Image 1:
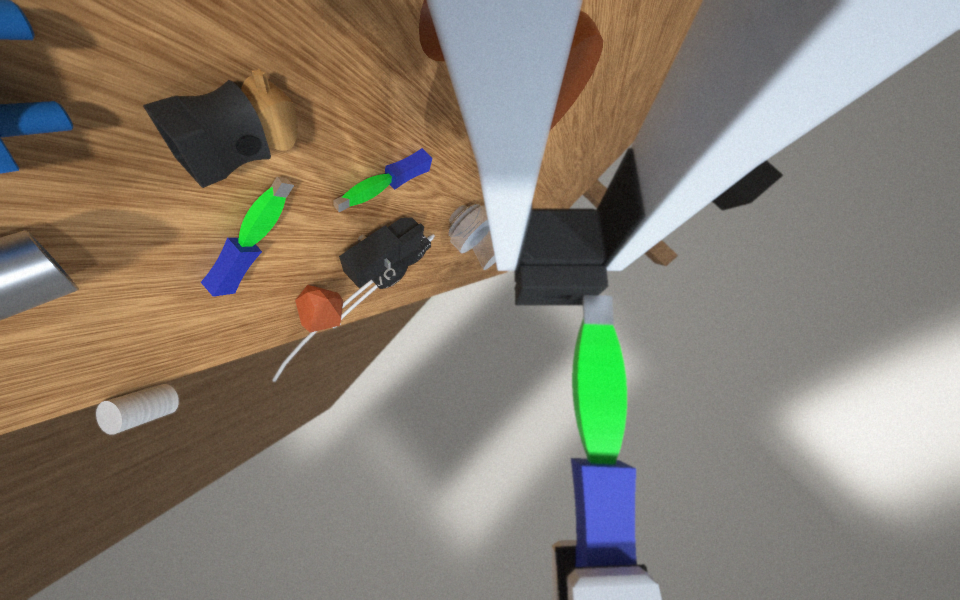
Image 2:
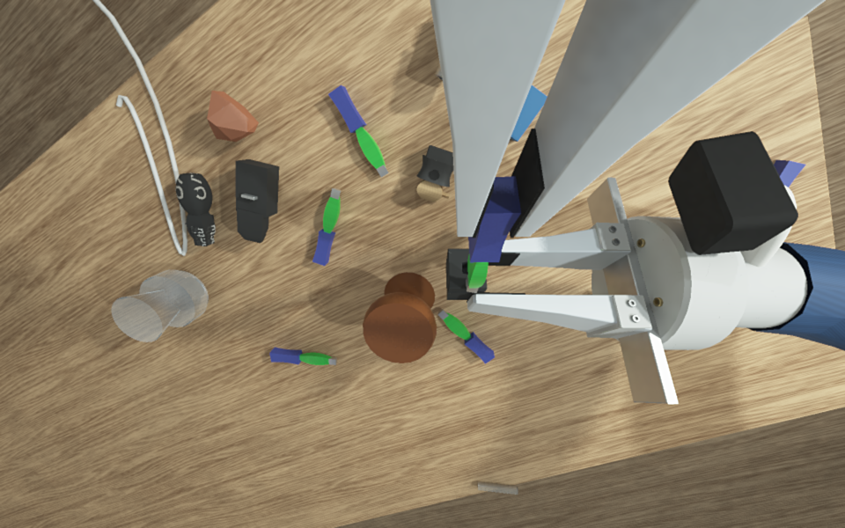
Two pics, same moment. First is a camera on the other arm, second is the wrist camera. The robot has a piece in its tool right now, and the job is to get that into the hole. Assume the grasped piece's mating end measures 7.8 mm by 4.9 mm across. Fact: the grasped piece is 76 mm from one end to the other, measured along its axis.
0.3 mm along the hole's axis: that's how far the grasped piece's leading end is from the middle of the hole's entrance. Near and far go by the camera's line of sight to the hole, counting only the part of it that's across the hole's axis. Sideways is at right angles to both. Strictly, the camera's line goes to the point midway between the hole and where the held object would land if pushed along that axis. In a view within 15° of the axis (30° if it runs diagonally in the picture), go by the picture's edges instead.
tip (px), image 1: (595, 297)
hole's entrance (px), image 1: (557, 297)
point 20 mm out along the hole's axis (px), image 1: (561, 368)
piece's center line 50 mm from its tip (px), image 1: (602, 492)
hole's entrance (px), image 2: (467, 267)
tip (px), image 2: (471, 286)
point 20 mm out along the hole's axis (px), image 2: (472, 251)
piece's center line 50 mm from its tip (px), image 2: (485, 238)
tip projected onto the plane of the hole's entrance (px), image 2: (471, 286)
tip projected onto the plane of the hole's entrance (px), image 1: (595, 296)
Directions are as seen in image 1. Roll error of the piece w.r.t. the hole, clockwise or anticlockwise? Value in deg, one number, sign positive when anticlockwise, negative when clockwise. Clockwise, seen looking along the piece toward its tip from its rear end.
0.0
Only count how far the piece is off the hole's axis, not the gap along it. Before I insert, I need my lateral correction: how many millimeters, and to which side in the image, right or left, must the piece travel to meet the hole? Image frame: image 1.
10.3 mm, left
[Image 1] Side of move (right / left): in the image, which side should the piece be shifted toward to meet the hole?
Left
